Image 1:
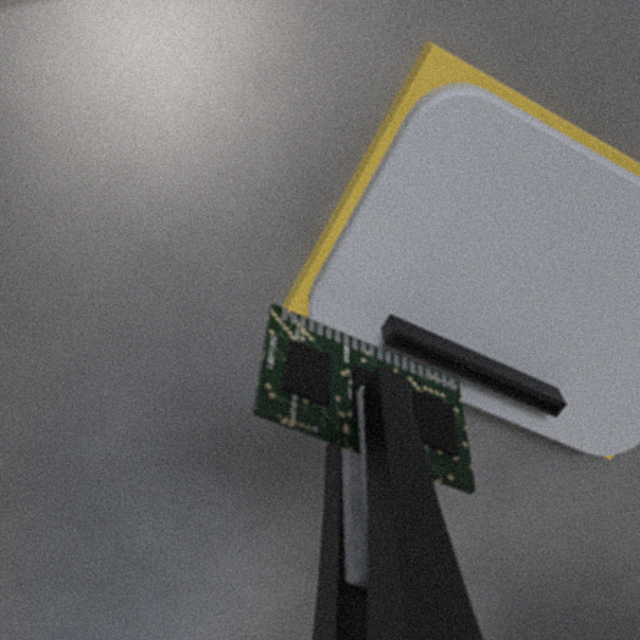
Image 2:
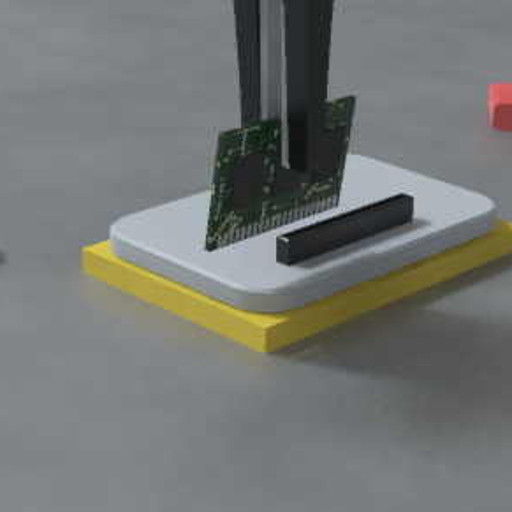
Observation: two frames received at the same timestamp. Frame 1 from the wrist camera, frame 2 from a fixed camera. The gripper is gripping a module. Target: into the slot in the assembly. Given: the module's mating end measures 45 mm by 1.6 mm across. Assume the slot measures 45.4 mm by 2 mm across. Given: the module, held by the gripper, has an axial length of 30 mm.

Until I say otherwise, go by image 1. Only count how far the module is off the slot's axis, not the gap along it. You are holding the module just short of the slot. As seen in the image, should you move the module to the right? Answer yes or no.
Yes

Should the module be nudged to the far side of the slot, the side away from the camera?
Yes

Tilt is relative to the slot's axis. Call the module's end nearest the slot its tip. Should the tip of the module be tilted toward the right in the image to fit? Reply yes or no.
no

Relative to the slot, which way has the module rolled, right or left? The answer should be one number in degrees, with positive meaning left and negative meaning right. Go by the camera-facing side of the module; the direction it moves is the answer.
1

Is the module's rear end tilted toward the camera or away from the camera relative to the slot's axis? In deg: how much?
6° away

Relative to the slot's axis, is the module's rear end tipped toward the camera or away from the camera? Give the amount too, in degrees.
6° away
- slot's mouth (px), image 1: (479, 376)
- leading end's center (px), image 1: (367, 345)
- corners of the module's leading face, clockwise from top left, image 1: (273, 302), (457, 379), (453, 384), (270, 308)
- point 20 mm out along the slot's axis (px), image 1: (500, 432)
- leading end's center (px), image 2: (273, 227)
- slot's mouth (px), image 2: (347, 215)
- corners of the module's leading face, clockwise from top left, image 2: (205, 249), (332, 204), (337, 207), (209, 252)
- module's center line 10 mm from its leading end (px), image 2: (279, 191)
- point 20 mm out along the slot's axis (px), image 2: (350, 141)
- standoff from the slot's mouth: 4.4 mm
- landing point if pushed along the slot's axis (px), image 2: (273, 244)
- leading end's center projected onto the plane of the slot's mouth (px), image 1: (365, 334)
